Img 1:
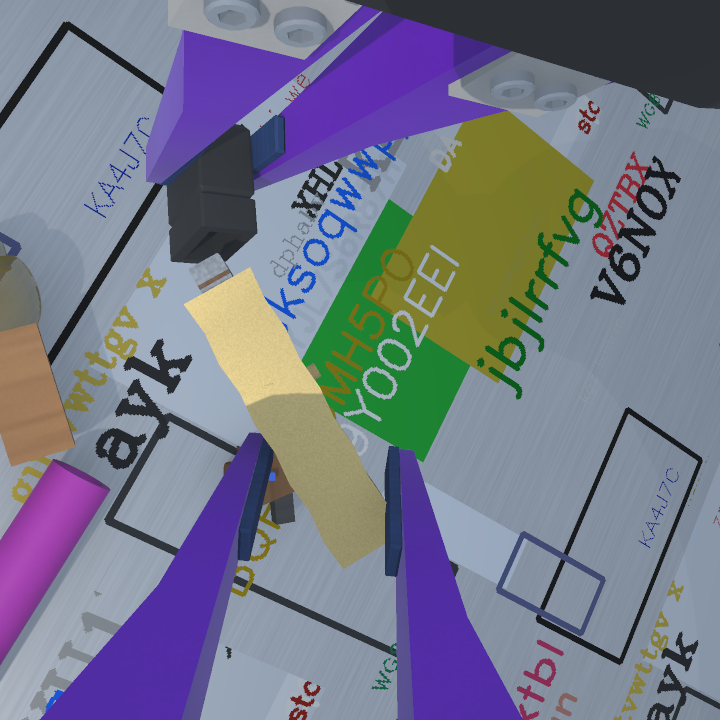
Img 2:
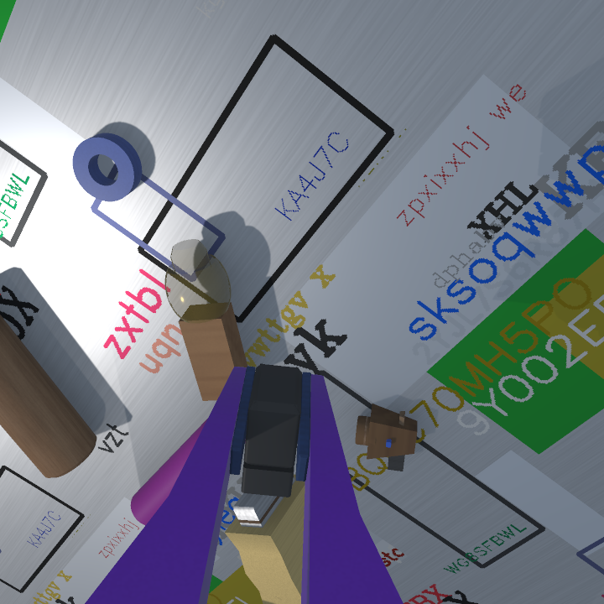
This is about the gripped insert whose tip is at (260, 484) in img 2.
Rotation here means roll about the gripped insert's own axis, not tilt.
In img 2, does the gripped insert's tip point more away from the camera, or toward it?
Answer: Toward
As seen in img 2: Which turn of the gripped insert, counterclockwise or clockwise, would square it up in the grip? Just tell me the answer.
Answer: Clockwise
